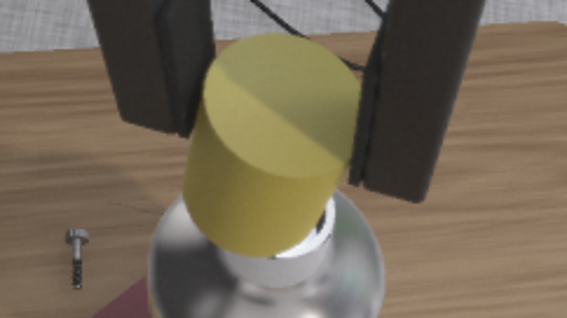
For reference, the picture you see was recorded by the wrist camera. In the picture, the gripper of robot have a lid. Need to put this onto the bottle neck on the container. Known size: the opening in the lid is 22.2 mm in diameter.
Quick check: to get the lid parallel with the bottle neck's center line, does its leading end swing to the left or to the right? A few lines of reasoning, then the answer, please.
Leading end at (252, 194)
20 mm back along its center line: (276, 131)
If it were straight, that would be at (262, 128)
The difference has a component of 14.9 px to the right
At about 6.35 px/mm, that's 14.9 / 6.35 = 2.3 mm
Its tail end leans asin(2.3 / 20) = 7° that way, so its leading end points to the left
=> Right
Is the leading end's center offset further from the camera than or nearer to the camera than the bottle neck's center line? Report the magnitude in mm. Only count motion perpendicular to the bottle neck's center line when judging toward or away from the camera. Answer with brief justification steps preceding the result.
Leading end at (252, 194), bottle neck at (281, 208)
Gap along the axis ≈ 6.0 mm
Pushed straight on, it lands at (249, 210)
Its miss has a component of 8.4 px nearer to the camera
Scale that way ≈ 4.71 px/mm
Offset = 8.4 / 4.71 = 1.8 mm
=> Nearer, 1.8 mm
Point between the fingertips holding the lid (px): (281, 127)
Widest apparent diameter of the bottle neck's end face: 108 px
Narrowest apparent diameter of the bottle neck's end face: 94 px
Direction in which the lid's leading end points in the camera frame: [-0.23, 0.31, 0.92]
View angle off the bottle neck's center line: 30°
